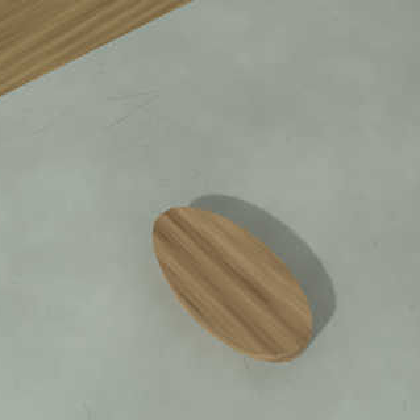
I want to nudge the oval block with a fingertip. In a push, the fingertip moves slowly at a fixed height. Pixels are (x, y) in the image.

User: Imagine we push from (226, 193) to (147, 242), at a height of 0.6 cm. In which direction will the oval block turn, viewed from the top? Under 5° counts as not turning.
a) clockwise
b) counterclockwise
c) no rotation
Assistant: b
